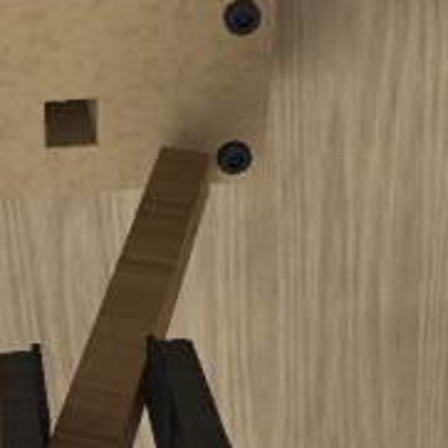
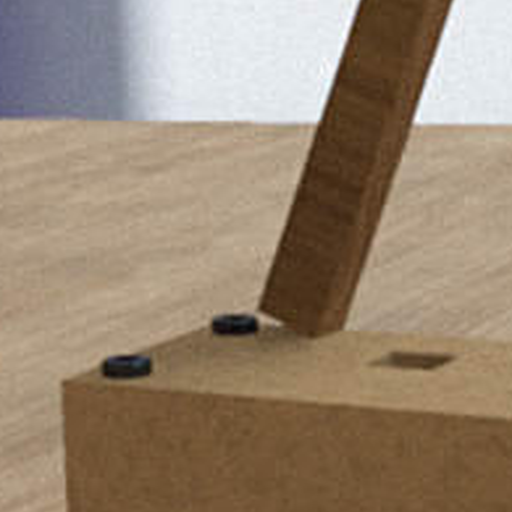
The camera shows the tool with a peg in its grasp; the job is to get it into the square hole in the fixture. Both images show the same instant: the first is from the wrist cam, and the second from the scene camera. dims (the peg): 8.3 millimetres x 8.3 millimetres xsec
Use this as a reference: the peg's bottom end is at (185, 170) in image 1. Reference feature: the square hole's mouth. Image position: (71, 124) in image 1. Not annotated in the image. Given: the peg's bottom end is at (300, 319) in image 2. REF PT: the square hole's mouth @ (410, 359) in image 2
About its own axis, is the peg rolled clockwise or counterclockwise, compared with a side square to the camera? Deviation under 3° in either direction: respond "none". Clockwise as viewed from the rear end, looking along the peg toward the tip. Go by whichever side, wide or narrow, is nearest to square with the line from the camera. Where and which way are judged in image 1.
Counterclockwise
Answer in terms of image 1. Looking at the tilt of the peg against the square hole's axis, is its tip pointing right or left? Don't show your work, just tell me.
Right
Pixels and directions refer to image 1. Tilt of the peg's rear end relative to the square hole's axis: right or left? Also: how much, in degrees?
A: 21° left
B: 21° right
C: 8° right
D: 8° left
A
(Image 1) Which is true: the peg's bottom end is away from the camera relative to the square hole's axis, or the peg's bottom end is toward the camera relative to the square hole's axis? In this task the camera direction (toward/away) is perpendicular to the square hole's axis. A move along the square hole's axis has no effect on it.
Away
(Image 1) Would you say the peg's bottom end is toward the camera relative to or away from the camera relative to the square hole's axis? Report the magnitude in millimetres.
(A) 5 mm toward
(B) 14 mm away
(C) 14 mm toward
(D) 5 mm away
B
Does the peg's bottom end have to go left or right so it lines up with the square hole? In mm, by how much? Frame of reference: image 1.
Left, 16 mm
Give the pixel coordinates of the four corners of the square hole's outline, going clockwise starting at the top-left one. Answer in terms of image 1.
(44, 102), (98, 99), (98, 145), (45, 148)
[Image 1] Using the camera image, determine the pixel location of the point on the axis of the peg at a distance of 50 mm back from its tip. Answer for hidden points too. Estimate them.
(114, 379)
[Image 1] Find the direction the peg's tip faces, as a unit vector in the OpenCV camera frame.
[0.29, -0.44, 0.85]
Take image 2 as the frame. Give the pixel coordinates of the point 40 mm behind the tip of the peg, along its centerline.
(401, 15)
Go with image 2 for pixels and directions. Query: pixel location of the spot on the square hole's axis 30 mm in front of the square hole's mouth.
(399, 99)
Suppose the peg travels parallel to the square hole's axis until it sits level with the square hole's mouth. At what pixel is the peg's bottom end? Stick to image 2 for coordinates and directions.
(300, 334)
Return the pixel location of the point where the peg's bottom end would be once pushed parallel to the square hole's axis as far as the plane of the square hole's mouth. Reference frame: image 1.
(183, 164)
